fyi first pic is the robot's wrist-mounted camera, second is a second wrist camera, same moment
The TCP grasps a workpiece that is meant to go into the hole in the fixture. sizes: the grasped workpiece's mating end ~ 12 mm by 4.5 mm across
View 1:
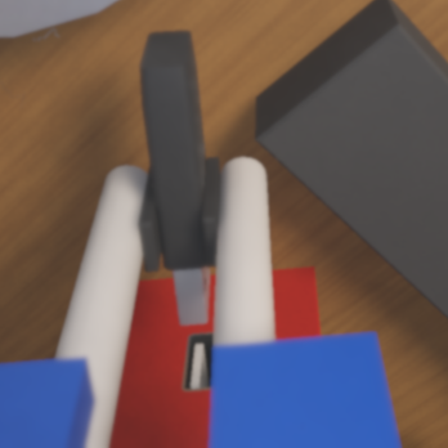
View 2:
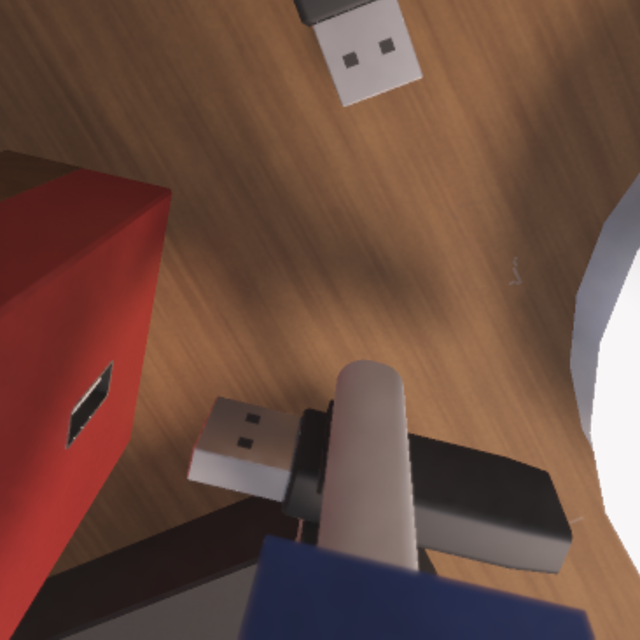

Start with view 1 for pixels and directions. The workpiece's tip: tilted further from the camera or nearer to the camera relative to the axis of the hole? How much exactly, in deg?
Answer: 1° further
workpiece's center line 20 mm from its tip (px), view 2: (353, 471)
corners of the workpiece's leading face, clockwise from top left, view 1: (184, 276), (210, 274), (207, 324), (179, 326)
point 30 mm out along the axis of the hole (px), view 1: (181, 222)
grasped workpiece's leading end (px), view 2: (202, 434)
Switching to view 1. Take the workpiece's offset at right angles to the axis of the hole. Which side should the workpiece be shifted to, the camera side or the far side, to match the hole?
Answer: The far side, 1.0 mm.
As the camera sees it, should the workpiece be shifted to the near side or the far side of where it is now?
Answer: the far side
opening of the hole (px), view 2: (91, 401)
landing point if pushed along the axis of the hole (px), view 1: (205, 364)
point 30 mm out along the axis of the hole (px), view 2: (320, 451)
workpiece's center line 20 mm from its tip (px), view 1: (184, 202)
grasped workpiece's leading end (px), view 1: (195, 299)
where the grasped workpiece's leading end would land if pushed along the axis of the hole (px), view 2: (87, 410)
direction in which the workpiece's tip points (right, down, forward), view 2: [-0.97, -0.25, -0.05]
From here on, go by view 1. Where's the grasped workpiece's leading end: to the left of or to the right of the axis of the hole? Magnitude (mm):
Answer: 0.5 mm right
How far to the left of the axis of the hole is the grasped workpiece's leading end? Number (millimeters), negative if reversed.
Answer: -0.5
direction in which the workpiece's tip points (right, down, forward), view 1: [0.02, 0.91, 0.42]
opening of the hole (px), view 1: (201, 360)
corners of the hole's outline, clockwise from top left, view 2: (112, 362), (107, 394), (67, 447), (72, 411)
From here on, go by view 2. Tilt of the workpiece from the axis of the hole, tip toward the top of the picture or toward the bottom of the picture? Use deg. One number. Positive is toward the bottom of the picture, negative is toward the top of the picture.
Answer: -1
